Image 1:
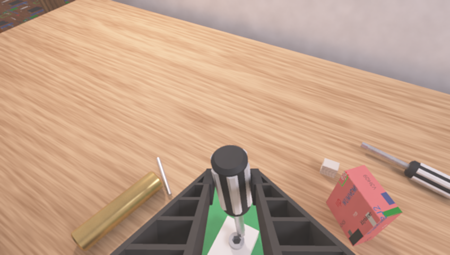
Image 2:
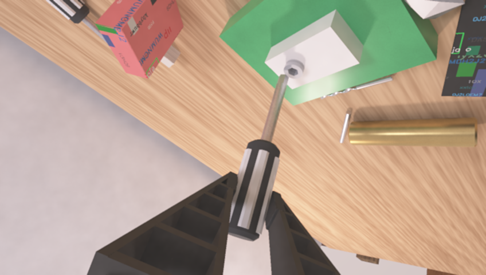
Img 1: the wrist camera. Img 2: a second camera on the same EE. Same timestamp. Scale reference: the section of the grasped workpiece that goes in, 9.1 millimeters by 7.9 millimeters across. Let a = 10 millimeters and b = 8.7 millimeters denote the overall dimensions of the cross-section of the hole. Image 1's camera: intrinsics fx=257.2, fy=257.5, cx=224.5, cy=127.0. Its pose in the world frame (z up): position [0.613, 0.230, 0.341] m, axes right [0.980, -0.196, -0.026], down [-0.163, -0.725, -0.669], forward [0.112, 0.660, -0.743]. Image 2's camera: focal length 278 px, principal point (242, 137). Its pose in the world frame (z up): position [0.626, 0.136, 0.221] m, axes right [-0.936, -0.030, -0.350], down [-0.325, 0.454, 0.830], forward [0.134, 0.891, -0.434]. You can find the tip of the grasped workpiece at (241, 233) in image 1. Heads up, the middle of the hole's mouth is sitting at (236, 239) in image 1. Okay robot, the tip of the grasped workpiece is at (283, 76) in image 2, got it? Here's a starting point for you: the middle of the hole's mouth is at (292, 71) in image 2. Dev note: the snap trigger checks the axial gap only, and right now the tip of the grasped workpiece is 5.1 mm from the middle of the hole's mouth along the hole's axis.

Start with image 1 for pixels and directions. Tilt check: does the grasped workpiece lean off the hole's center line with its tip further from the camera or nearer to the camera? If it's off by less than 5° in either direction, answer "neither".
neither
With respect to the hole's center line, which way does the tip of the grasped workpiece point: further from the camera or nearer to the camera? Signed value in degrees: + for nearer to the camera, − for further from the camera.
1
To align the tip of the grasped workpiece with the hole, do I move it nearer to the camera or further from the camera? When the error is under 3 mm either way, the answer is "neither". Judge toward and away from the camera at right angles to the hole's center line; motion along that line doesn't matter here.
nearer
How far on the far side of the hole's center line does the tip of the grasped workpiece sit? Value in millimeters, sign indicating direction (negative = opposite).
5.1
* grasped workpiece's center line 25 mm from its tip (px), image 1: (239, 224)
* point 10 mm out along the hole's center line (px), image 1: (236, 236)
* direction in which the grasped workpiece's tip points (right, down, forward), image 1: [0.11, 0.68, 0.72]
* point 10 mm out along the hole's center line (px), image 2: (289, 80)
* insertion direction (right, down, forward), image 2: [0.35, -0.83, 0.43]
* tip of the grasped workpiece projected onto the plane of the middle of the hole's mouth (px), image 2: (285, 72)
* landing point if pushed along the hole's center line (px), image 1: (241, 235)
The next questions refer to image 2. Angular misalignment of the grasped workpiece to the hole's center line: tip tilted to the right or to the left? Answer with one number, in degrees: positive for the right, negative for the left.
-5
